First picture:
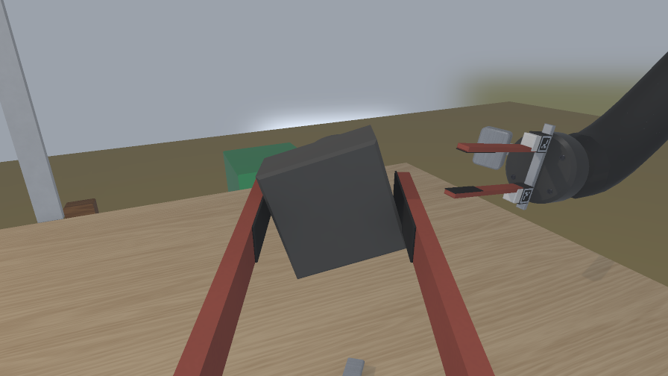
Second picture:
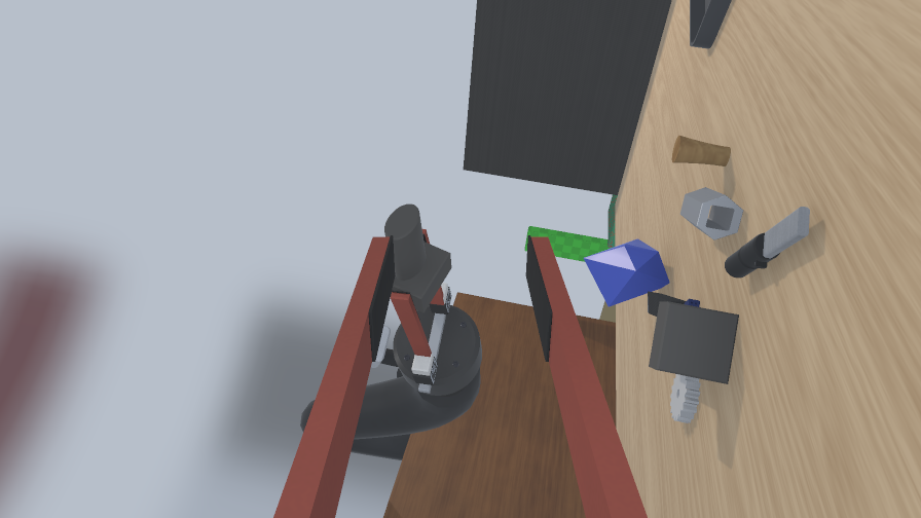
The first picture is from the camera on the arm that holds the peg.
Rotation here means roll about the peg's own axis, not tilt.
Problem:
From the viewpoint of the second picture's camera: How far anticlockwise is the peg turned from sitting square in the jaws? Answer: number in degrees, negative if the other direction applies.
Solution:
-18

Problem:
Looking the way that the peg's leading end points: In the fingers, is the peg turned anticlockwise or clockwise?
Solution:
Anticlockwise

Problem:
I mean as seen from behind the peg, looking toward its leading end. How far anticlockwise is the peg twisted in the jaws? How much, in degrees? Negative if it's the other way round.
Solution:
18
